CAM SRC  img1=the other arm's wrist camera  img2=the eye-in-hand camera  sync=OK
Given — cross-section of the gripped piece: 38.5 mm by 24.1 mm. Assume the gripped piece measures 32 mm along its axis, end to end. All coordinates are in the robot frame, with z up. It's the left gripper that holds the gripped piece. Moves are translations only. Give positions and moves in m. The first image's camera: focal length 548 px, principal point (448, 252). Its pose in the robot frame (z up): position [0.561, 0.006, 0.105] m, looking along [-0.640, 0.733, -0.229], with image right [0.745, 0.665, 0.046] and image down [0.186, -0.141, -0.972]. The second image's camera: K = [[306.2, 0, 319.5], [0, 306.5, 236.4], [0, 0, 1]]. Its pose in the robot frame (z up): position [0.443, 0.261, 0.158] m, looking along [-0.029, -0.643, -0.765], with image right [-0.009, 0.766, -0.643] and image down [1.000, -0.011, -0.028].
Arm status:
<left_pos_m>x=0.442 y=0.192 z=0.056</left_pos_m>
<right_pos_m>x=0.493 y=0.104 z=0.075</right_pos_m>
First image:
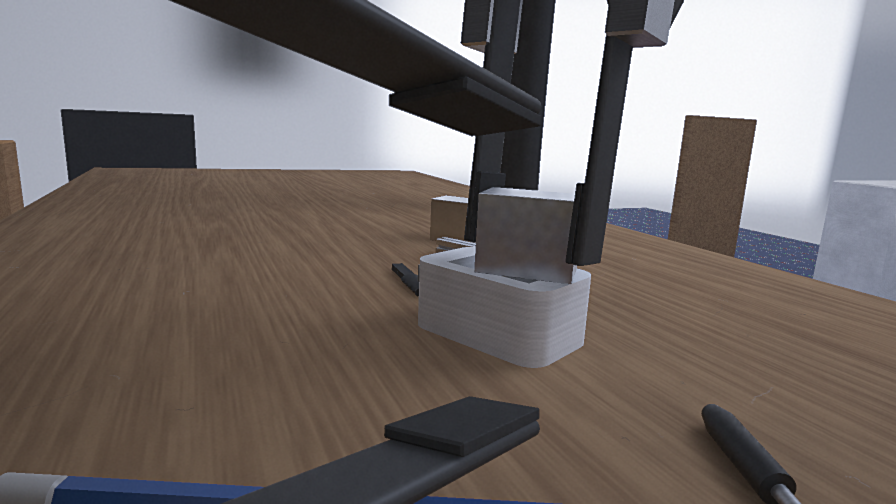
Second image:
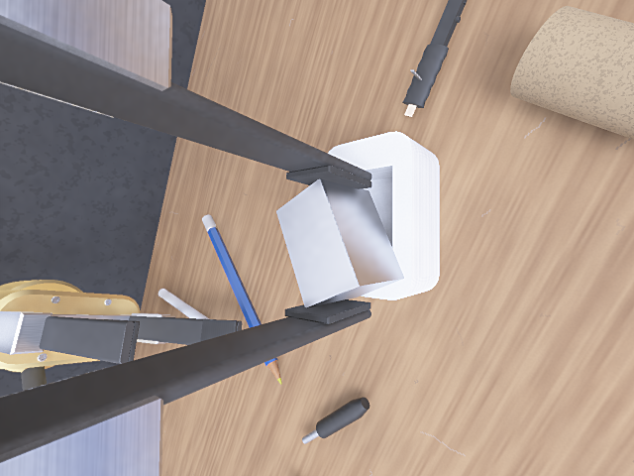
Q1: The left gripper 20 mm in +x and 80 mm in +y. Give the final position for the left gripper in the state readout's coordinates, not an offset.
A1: x=0.462 y=0.272 z=0.056
